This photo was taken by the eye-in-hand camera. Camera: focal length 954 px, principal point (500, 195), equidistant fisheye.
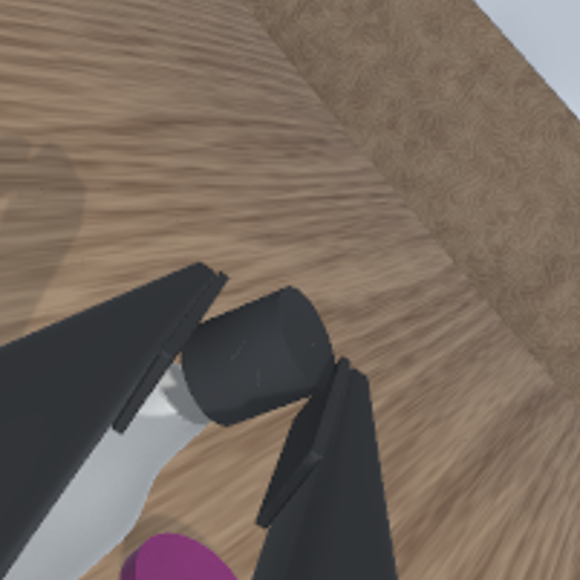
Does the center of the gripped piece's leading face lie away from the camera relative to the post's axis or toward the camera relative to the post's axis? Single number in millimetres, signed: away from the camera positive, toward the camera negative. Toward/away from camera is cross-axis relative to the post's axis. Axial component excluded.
1.1

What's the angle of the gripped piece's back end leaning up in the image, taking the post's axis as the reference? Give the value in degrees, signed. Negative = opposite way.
-19

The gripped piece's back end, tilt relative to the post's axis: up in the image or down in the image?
down

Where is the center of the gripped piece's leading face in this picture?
(210, 376)

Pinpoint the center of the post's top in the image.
(184, 392)

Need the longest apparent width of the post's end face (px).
79

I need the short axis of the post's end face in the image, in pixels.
41

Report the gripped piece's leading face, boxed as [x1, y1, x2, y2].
[179, 326, 240, 426]

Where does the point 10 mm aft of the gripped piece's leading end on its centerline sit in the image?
(259, 357)

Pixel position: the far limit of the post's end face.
(199, 378)

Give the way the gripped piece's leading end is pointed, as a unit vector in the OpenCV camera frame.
[-0.91, 0.38, 0.15]

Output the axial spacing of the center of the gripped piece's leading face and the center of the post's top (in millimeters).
5.5

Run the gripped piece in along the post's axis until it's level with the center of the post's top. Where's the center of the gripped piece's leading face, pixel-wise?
(191, 394)

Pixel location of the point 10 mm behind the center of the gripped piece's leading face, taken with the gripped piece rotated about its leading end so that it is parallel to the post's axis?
(248, 341)
